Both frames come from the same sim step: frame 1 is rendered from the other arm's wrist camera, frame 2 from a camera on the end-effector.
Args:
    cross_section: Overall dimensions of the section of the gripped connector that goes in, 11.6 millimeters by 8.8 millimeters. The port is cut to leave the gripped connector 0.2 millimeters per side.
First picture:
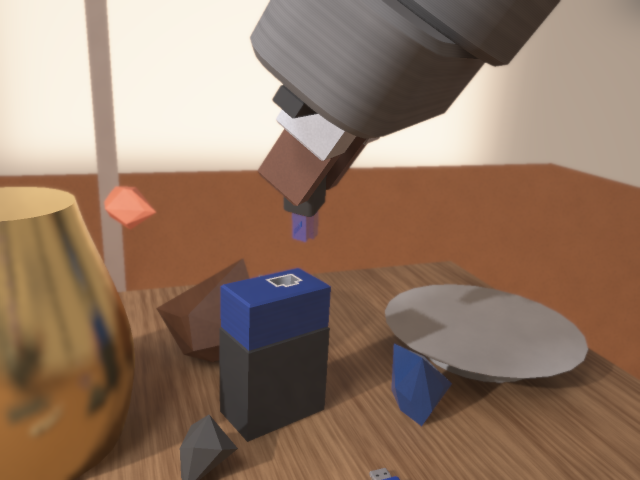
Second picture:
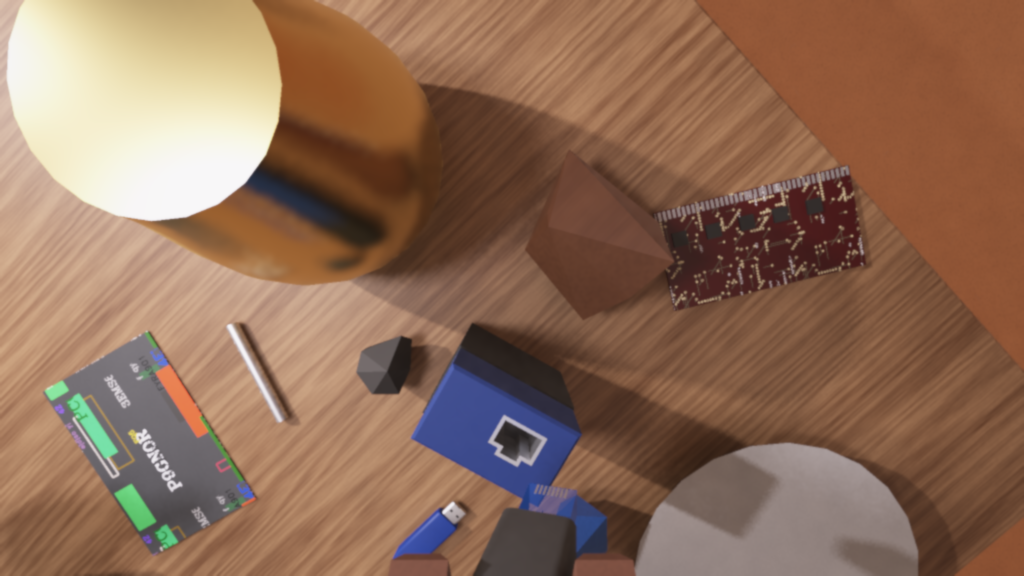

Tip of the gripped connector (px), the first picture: (304, 233)
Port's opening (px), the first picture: (284, 280)
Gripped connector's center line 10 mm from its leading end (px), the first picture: (304, 215)
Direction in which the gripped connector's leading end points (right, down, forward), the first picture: [-0.02, 0.81, 0.58]
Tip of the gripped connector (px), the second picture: (553, 498)
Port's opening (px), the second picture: (517, 440)
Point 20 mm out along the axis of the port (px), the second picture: (518, 475)
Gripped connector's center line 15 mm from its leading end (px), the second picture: (539, 541)
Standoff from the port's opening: 20.9 mm
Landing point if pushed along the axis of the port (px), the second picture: (546, 458)
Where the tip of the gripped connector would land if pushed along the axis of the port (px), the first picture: (302, 276)

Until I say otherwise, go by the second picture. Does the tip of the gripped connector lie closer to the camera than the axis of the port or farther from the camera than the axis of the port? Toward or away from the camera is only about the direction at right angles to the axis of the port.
Farther

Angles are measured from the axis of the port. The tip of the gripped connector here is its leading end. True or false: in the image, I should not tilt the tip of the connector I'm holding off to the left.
False

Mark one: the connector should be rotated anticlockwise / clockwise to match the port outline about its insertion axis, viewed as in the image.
clockwise

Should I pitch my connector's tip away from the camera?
Yes.

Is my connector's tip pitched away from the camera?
No.

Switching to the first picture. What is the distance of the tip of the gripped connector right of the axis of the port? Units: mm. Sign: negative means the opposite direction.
8.4

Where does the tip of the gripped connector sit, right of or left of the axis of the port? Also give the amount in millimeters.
8.4 mm right
